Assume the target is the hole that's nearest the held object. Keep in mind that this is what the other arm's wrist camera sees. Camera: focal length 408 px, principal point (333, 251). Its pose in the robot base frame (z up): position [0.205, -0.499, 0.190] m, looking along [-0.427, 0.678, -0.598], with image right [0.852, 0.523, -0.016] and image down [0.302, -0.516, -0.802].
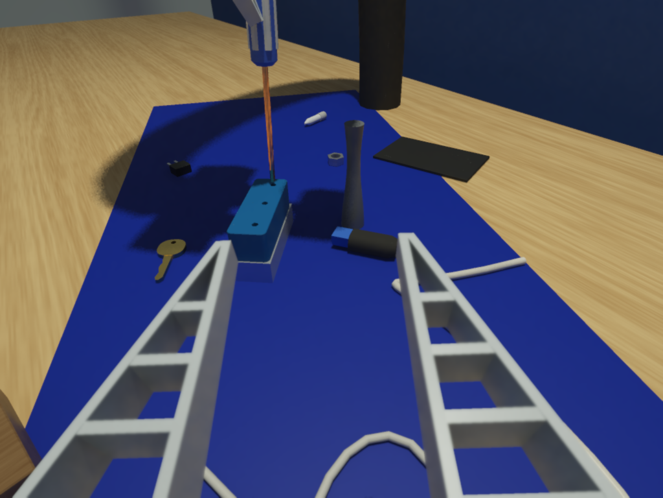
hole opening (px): (273, 184)
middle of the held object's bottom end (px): (272, 181)
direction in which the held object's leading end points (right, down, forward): [-0.02, 0.83, 0.56]
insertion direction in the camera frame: [0.02, 0.80, 0.60]
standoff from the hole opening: 2.9 mm

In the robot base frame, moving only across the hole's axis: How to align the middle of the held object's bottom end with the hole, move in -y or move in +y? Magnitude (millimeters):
0.0 mm

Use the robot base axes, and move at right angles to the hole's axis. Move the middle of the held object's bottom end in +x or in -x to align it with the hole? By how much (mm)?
+x, 0.1 mm

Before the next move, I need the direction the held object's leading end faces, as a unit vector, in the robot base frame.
[-0.01, -0.06, -1.00]

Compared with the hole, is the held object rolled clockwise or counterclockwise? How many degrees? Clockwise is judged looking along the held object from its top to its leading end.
Can't tell exactly from this view: probably between 41.0 degrees clockwise and 49.0 degrees counterclockwise. I'd look again from closer, or from another side.

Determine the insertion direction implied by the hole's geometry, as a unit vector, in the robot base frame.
[0.00, 0.00, -1.00]

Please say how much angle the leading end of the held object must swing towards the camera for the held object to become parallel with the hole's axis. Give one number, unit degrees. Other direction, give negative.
-2.2

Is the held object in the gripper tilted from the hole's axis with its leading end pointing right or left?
left

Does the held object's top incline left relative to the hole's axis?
no
